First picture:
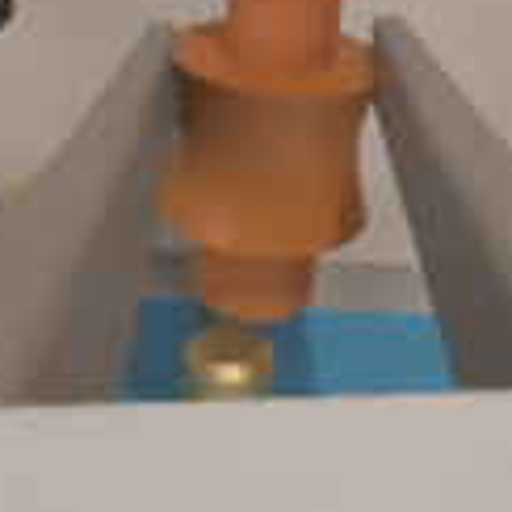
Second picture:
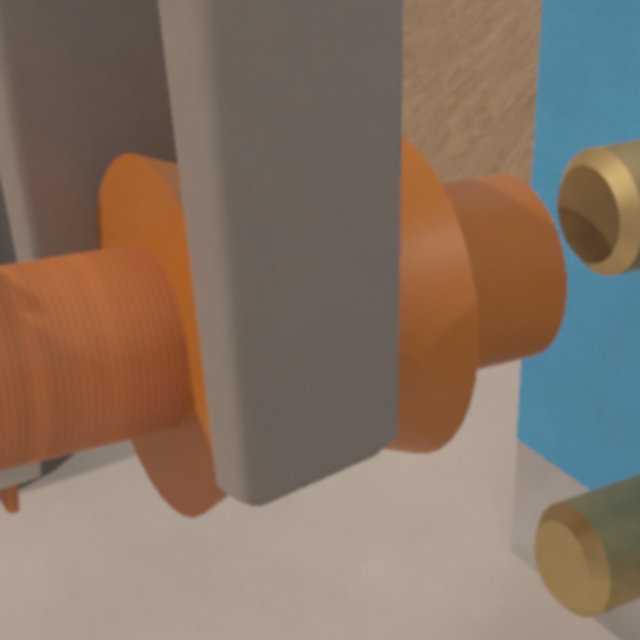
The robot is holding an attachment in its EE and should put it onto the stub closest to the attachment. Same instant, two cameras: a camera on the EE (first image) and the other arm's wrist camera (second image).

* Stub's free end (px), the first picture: [229, 344]
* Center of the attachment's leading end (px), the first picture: [252, 285]
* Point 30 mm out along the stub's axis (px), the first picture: [240, 179]
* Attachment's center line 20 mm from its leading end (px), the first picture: [264, 179]
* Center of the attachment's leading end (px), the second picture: [514, 265]
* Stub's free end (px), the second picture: [587, 214]
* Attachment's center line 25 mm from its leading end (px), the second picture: [314, 305]
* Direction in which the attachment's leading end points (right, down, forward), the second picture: [0.83, -0.16, 0.53]
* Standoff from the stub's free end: 7.4 mm
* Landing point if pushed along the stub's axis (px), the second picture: [566, 254]
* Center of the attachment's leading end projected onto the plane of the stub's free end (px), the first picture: [250, 324]
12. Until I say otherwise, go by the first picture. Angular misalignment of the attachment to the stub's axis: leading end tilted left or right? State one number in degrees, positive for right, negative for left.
-2
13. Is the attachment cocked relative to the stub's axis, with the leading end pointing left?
Yes
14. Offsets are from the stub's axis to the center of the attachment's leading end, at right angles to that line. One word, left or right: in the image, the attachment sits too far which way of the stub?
right
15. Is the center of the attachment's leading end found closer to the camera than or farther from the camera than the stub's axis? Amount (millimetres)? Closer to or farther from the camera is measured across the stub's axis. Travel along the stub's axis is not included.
6.0 mm farther
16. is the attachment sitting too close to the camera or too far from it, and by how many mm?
too far from the camera, 6.0 mm
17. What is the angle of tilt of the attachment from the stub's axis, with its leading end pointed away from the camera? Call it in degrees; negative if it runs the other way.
0
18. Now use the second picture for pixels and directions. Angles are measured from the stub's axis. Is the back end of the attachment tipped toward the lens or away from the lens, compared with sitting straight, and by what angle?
Away from the lens, 2°
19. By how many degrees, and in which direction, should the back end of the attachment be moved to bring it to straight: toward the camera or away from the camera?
2°, toward the camera
